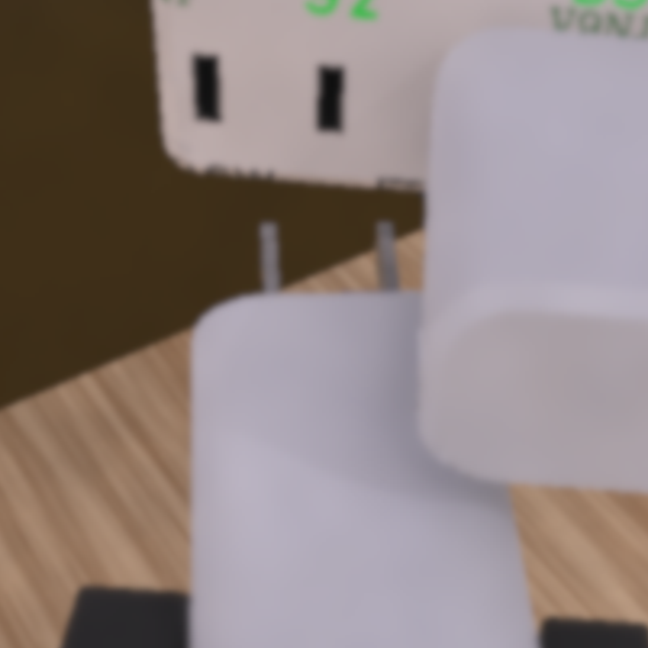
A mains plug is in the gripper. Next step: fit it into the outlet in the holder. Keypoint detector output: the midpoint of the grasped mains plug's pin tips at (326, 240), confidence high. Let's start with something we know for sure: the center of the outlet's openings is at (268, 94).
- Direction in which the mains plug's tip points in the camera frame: [-0.12, -0.80, 0.59]
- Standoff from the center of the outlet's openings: 2 mm
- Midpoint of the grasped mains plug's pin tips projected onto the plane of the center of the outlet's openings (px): (327, 231)
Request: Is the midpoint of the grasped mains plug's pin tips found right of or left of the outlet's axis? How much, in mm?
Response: 9 mm right
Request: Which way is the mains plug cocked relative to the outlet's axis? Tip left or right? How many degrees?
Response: 11° left
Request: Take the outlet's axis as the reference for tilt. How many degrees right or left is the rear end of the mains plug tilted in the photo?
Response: 11° right.
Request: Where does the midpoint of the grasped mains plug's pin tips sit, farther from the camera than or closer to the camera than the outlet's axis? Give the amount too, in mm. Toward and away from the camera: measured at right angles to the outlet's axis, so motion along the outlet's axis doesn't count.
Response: 15 mm farther
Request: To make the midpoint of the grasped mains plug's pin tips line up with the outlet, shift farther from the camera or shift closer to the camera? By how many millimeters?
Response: 15 mm closer
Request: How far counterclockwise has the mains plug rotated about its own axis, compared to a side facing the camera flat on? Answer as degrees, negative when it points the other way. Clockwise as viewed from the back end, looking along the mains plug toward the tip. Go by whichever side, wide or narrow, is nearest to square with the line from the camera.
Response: -5
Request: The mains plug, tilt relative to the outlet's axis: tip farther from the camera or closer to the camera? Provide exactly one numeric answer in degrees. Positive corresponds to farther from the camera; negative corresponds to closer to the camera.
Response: -9
